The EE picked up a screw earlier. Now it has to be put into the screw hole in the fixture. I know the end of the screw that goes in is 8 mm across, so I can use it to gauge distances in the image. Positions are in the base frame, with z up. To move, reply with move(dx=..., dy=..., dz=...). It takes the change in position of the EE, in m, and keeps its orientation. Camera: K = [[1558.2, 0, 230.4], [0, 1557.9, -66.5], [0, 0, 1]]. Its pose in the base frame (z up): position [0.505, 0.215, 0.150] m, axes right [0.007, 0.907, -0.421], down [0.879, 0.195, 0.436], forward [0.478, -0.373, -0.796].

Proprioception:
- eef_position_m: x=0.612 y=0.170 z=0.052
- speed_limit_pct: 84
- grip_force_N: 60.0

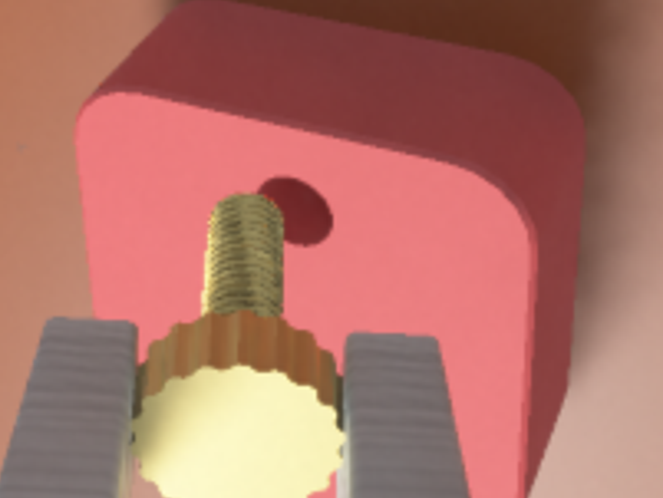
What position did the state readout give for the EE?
x=0.612 y=0.170 z=0.052

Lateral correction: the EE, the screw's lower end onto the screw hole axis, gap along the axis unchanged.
move(dx=0.007, dy=0.001, dz=0.000)

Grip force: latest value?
60.0 N

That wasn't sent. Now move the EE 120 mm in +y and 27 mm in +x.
move(dx=0.027, dy=0.120, dz=0.000)
